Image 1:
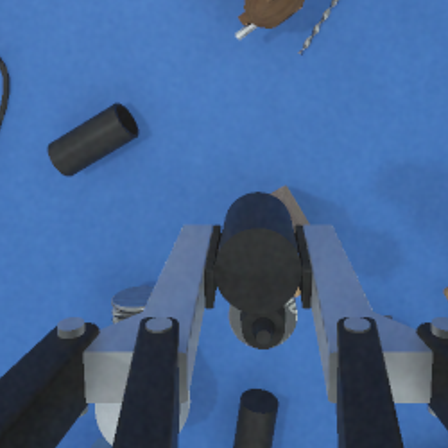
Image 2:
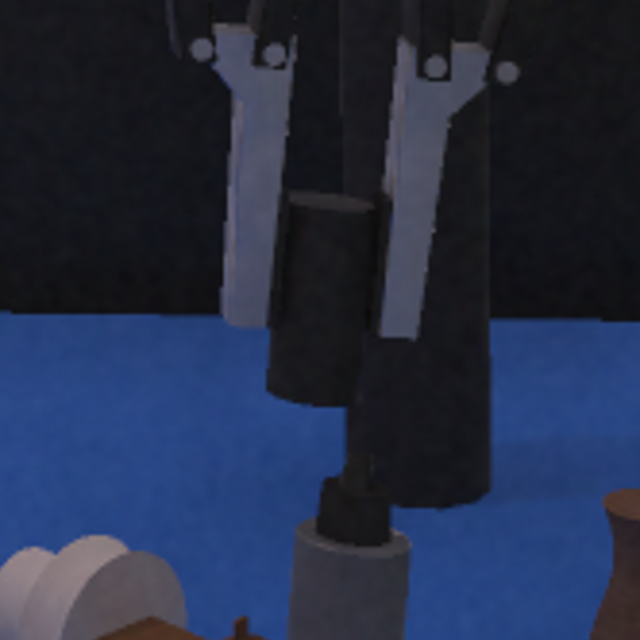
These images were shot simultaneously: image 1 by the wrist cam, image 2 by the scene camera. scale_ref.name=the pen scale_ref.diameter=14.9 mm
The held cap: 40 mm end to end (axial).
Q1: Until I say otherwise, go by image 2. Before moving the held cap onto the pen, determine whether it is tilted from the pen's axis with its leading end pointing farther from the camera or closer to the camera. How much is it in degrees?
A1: 0°
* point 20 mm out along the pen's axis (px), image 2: (367, 351)
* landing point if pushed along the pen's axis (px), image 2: (311, 405)
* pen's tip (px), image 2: (359, 454)
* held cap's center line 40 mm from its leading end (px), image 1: (258, 271)
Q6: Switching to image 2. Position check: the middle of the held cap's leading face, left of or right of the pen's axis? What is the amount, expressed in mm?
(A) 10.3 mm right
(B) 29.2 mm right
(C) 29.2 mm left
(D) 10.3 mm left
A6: D
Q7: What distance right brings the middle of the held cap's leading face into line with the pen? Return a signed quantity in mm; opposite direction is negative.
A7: 10.3
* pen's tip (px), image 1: (263, 337)
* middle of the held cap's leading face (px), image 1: (258, 225)
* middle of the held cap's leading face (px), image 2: (312, 394)
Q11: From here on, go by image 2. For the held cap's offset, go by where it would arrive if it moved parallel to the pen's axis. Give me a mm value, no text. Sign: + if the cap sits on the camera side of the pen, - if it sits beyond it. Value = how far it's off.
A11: -33.4
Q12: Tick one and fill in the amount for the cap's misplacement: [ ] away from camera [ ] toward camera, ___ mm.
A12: Away from camera, 33.4 mm
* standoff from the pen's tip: 2.2 mm
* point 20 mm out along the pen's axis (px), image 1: (264, 371)
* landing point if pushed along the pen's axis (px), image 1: (258, 223)
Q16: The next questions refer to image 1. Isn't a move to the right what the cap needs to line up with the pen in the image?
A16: Yes
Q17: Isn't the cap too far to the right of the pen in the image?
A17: No
